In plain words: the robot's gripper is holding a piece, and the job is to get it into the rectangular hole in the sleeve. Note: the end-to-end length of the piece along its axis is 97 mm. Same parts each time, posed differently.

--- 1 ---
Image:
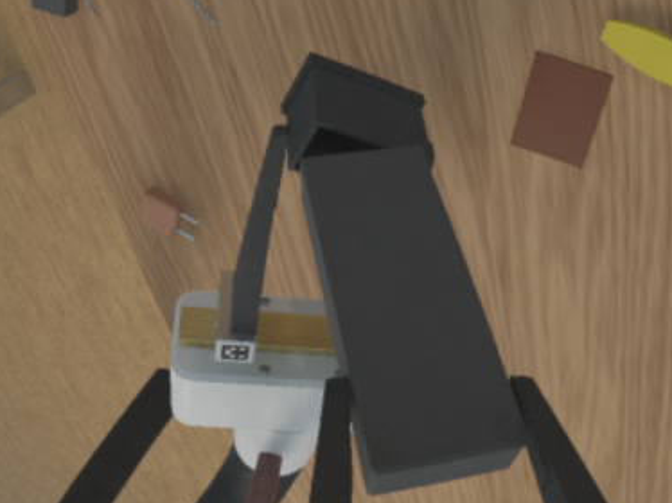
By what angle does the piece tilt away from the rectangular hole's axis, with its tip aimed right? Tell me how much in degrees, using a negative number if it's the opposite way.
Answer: -7
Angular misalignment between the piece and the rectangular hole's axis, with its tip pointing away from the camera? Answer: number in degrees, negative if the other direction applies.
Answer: -4
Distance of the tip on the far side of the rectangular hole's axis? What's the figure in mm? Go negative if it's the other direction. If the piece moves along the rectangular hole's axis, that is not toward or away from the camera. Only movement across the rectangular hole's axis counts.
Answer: -6.5
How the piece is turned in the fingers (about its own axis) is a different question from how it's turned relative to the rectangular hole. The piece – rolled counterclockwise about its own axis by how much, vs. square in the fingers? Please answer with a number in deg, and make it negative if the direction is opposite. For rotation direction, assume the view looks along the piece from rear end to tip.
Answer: 0
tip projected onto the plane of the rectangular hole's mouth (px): (357, 150)
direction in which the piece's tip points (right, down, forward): [-0.18, -0.81, 0.56]

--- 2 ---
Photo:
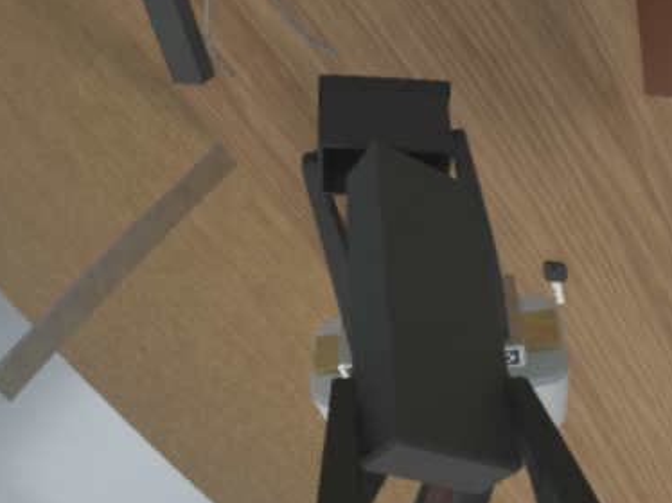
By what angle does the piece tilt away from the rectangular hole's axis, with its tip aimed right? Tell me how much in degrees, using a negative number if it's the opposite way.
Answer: -3
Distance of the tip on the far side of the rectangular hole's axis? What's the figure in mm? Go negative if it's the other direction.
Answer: 1.0
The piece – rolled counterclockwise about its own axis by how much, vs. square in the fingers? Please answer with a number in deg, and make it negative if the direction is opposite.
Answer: -29
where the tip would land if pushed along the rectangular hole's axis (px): (409, 174)
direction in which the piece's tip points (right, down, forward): [0.00, -0.78, 0.63]

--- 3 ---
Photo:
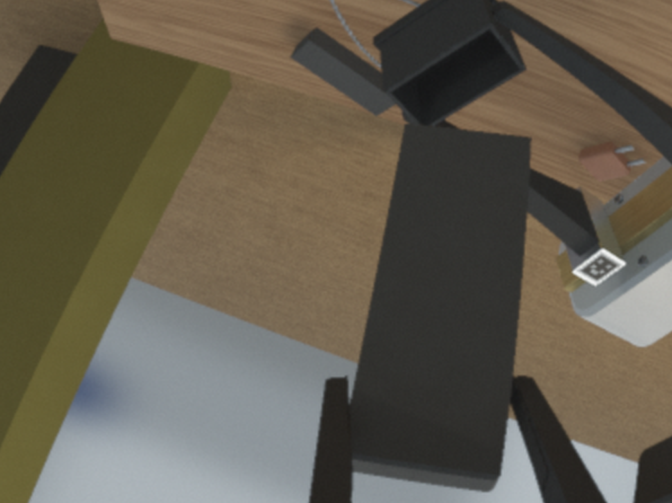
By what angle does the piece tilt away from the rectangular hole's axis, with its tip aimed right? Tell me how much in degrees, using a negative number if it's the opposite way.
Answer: 15
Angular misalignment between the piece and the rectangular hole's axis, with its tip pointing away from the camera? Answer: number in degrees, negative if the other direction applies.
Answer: -10
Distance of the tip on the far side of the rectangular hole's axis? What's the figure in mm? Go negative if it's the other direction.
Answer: 4.4
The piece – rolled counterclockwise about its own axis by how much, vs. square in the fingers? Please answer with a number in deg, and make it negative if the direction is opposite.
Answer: 8
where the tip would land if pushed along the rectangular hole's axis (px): (454, 92)
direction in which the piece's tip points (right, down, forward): [0.20, -0.88, 0.43]

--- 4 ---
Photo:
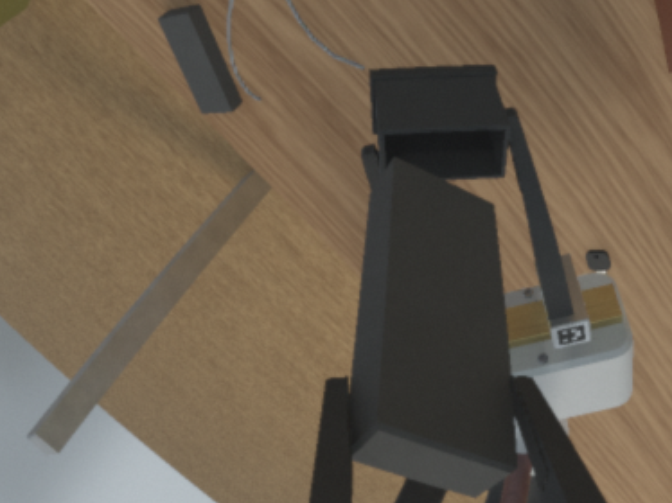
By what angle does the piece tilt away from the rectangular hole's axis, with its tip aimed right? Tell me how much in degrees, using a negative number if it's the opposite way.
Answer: 5
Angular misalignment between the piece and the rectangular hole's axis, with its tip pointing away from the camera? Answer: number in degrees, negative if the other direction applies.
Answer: 4
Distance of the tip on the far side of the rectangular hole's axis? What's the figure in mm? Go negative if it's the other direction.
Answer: 7.2
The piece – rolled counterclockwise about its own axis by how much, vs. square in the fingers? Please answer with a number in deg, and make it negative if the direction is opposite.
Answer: -24
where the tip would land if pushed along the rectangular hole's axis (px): (428, 175)
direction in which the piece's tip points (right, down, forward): [0.10, -0.71, 0.69]

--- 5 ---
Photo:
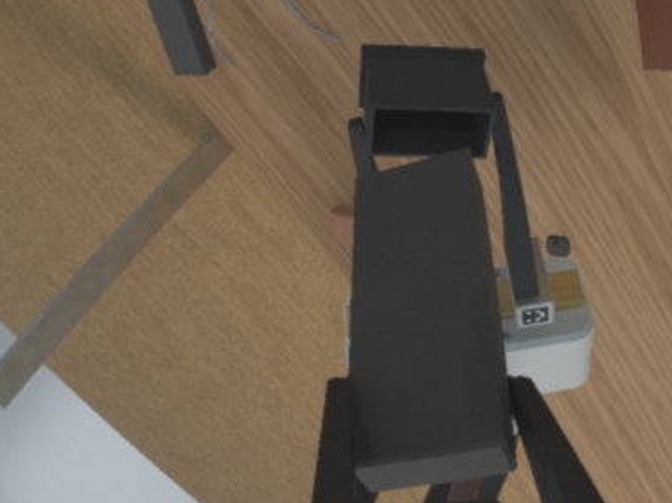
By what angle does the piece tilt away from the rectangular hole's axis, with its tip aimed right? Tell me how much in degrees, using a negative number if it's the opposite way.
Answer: 3
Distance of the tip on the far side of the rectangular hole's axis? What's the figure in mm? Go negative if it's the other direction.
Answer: 0.8
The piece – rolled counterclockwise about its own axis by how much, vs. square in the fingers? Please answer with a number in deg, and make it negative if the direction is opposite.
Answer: 24
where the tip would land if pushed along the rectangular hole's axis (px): (413, 137)
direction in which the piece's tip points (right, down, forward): [0.05, -0.78, 0.63]

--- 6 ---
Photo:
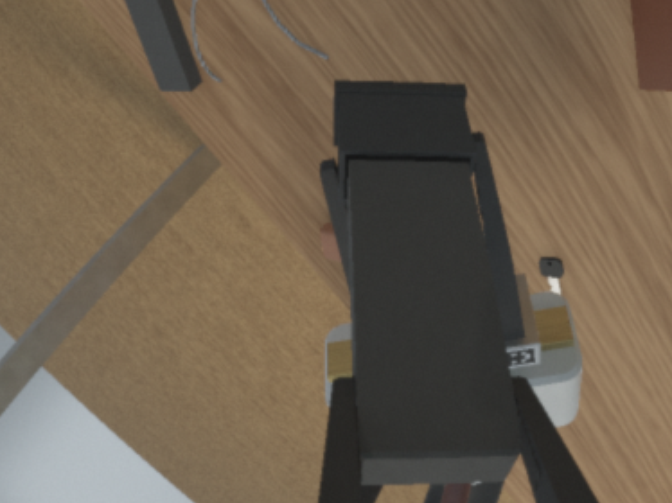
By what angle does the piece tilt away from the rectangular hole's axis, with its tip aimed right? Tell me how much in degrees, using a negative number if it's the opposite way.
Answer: 0
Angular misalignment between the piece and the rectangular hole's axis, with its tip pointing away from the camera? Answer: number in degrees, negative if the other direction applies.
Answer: 0
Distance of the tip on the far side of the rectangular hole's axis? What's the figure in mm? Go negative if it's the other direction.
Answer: 0.0
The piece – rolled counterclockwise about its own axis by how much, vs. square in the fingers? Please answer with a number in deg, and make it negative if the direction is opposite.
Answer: 0
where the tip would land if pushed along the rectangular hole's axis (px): (406, 178)
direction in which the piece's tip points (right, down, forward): [0.00, -0.78, 0.63]

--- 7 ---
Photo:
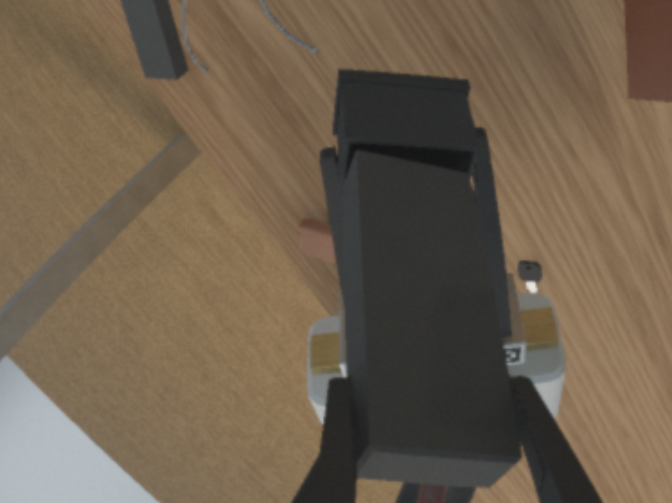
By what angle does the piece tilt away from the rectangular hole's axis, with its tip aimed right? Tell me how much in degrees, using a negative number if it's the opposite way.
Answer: 0
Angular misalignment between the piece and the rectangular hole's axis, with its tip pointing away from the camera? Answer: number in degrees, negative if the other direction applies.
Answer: 0
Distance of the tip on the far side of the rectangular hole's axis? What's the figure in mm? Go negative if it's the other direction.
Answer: 2.0
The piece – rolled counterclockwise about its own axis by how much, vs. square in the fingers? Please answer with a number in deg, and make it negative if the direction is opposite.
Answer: -14
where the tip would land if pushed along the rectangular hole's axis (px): (404, 175)
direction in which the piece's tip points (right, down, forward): [0.00, -0.78, 0.63]

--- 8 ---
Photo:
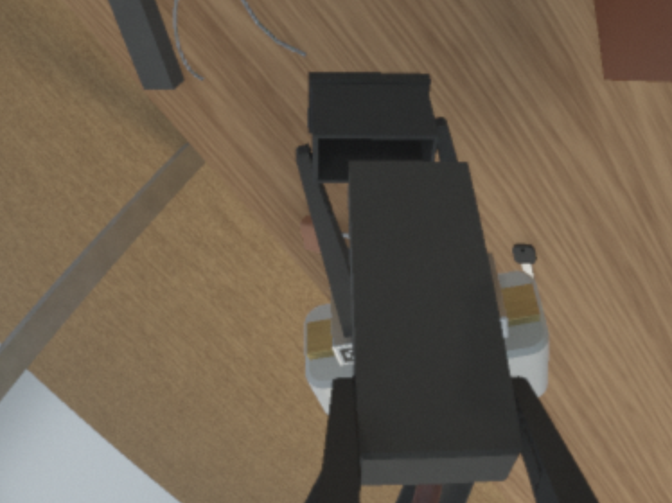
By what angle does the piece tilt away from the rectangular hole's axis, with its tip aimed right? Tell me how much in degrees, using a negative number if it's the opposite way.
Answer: 2
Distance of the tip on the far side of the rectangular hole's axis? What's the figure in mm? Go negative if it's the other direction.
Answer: -7.2
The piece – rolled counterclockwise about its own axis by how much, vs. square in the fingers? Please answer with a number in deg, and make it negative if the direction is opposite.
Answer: 1
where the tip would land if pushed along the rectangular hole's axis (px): (400, 140)
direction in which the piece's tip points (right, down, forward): [0.00, -0.78, 0.63]
